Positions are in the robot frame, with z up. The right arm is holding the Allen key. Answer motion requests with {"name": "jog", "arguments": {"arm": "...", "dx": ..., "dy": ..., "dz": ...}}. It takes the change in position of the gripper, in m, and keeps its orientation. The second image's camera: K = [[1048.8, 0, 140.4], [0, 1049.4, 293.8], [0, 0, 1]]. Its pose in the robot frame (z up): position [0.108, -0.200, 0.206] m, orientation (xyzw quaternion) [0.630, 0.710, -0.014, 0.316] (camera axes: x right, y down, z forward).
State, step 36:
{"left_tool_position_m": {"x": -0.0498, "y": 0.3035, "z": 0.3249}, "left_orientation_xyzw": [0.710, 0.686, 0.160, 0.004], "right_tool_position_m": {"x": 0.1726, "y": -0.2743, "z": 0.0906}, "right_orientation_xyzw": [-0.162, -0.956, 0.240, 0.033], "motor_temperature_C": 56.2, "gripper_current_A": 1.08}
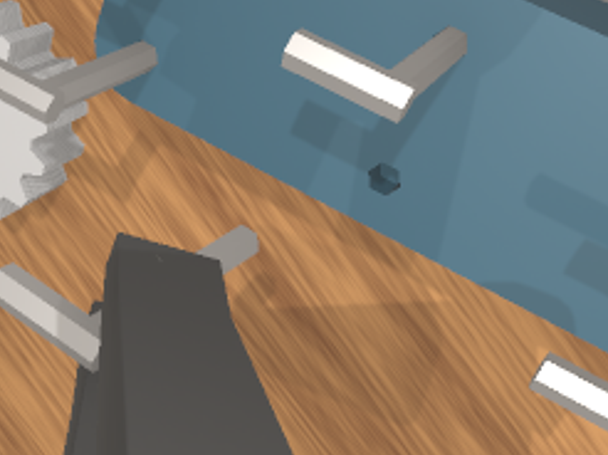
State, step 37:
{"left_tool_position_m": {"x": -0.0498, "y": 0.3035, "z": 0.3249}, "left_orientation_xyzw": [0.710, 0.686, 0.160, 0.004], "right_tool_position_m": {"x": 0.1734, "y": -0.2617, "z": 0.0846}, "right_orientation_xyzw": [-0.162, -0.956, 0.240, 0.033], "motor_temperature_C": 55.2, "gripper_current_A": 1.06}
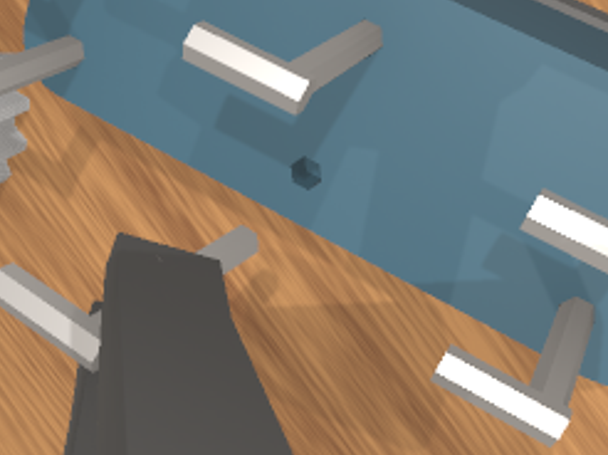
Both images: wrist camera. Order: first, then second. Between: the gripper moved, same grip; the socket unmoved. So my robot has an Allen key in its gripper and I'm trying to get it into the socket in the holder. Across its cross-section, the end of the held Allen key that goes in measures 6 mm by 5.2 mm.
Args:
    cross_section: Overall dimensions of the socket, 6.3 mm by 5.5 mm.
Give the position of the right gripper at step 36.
{"x": 0.1726, "y": -0.2743, "z": 0.0906}
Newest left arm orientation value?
[0.710, 0.686, 0.160, 0.004]
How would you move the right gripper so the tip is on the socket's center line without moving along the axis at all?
{"name": "jog", "arguments": {"arm": "right", "dx": -0.0049, "dy": 0.0017, "dz": 0.0000}}
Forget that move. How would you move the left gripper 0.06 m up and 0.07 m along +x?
{"name": "jog", "arguments": {"arm": "left", "dx": 0.0700, "dy": 0.0000, "dz": 0.0600}}
